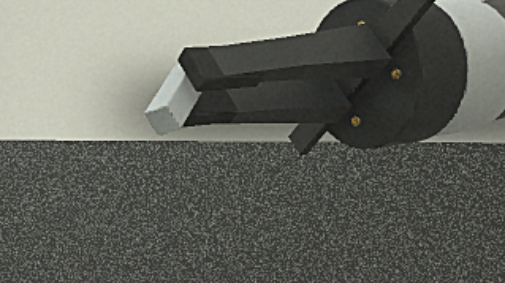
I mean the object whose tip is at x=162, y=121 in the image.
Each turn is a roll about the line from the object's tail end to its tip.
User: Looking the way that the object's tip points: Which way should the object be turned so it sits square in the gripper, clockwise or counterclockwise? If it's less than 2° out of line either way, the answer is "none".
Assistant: clockwise

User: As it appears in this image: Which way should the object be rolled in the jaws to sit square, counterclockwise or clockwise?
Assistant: counterclockwise

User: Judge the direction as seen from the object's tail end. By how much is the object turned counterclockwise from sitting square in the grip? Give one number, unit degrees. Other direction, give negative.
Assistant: 32
